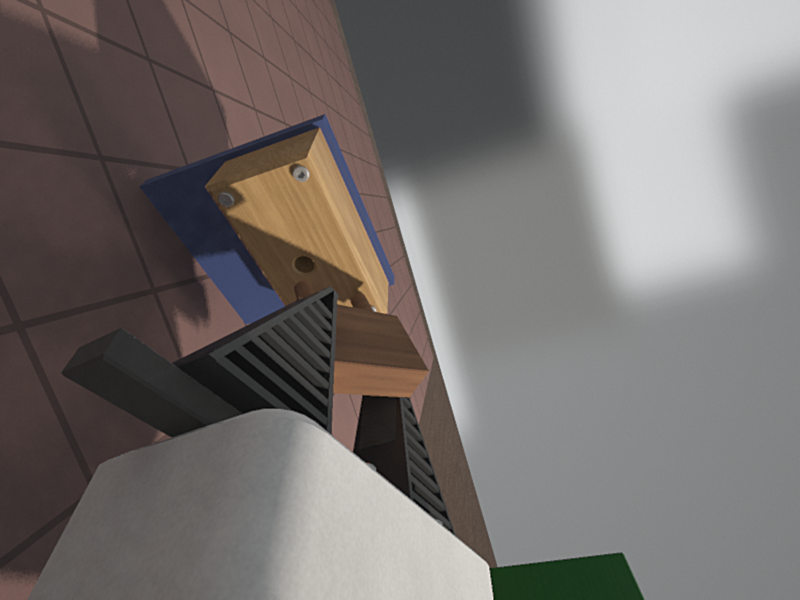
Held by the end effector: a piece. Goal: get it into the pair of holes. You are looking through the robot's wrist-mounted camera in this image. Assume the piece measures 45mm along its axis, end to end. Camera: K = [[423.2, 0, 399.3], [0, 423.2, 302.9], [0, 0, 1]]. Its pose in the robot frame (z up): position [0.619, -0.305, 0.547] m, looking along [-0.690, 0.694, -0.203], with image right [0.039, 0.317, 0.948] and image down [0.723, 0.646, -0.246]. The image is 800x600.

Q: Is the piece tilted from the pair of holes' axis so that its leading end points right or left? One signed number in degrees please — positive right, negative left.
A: -22
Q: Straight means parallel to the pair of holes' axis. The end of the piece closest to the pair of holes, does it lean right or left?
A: It leans left.
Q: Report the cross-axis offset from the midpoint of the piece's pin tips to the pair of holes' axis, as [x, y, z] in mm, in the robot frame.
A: [0.0, 0.2, -6.6]
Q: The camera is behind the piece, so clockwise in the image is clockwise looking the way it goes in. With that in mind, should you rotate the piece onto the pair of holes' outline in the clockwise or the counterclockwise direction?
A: Rotate it in the clockwise direction.
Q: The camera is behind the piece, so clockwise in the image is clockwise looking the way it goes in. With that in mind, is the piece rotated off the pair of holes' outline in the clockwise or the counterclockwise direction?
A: It's rotated off in the counterclockwise direction.
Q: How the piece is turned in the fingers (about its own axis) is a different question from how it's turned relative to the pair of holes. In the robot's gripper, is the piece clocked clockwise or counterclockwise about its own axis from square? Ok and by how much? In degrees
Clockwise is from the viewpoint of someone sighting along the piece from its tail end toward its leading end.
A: 32° counterclockwise
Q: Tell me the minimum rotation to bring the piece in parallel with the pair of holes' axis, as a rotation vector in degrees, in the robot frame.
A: [2, 20, -9]
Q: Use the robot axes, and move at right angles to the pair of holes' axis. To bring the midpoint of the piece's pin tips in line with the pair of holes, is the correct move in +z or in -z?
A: -z
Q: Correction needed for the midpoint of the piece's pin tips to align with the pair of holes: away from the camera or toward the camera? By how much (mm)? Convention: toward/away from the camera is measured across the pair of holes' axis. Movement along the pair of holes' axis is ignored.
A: 3.9 mm away
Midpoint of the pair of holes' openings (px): (317, 289)
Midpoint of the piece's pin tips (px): (331, 293)
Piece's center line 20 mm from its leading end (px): (346, 327)
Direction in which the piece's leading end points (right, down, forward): [-0.38, -0.62, 0.69]
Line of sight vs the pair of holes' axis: 39°
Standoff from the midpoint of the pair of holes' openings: 5.2 mm
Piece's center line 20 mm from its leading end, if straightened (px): (324, 329)
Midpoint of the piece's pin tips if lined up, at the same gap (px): (315, 297)
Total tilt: 22°
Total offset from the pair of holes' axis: 6.6 mm
